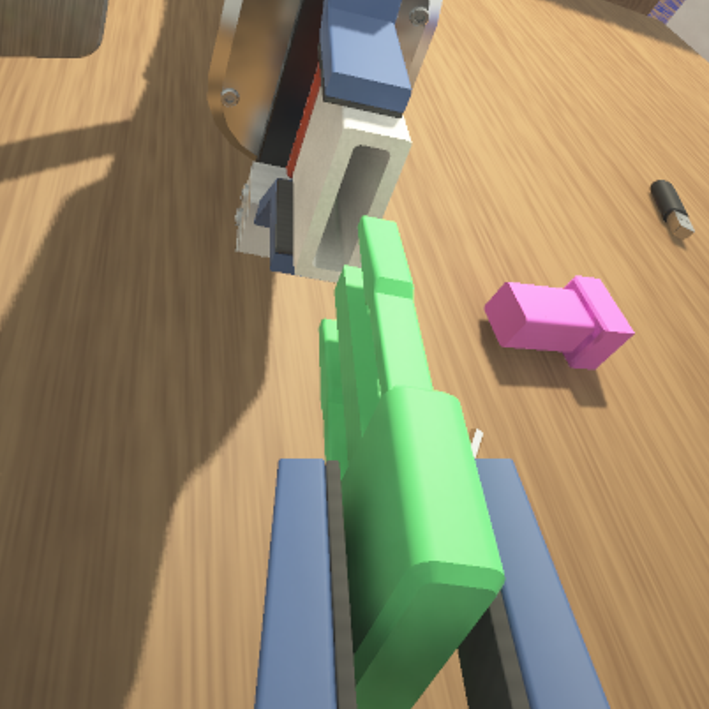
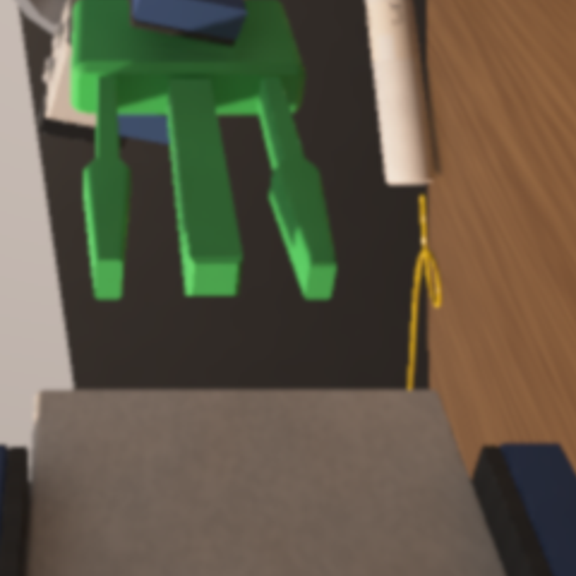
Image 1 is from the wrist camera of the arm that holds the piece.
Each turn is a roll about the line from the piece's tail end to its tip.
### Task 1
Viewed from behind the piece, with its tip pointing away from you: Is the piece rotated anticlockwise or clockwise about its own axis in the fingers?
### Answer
Clockwise
